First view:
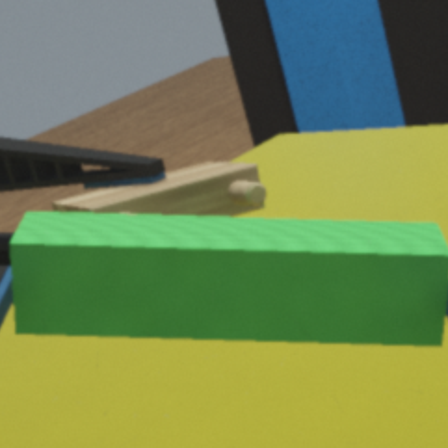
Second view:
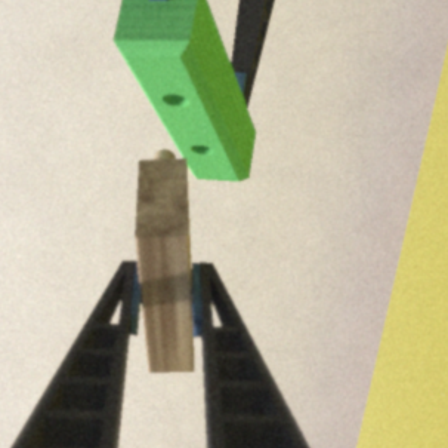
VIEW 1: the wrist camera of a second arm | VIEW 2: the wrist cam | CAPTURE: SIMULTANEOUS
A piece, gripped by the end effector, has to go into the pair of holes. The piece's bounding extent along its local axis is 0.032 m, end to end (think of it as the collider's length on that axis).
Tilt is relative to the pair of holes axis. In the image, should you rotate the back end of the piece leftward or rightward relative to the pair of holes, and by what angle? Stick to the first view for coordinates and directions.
Rightward, 27.2°

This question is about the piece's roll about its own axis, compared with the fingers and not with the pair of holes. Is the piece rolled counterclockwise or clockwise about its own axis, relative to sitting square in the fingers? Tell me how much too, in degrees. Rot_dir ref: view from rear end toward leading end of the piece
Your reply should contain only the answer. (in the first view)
4.0 deg counterclockwise

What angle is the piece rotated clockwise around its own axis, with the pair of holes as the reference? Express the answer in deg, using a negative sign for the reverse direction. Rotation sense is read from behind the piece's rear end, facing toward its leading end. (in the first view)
9.7

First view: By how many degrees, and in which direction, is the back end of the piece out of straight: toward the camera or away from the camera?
19.5°, away from the camera

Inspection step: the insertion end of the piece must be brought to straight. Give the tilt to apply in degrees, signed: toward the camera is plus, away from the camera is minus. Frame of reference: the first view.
-19.5°

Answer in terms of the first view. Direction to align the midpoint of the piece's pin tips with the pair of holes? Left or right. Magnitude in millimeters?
5.5 mm right

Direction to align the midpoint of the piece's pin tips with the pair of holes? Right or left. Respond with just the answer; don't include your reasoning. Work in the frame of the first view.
Right
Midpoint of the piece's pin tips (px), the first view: [200, 210]
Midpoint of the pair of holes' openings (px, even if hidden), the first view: [227, 256]
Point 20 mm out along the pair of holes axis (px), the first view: [228, 214]
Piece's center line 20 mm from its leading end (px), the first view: [158, 205]
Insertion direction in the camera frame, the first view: [-0.03, 0.37, -0.93]
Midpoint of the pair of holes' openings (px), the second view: [189, 126]
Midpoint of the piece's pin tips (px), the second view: [167, 204]
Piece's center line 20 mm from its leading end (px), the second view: [167, 267]
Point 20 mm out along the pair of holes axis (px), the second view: [175, 206]
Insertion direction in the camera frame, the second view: [0.17, -0.94, 0.30]
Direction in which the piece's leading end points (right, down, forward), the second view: [0.00, -0.65, 0.76]
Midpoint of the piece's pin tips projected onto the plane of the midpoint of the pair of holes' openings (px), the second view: [184, 116]
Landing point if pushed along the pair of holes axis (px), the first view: [195, 255]

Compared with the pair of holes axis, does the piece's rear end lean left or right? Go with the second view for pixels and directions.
Right

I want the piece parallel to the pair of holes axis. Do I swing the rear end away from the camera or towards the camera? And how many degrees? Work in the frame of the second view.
32.5 deg away

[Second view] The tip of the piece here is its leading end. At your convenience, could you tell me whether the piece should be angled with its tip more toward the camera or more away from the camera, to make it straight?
Toward
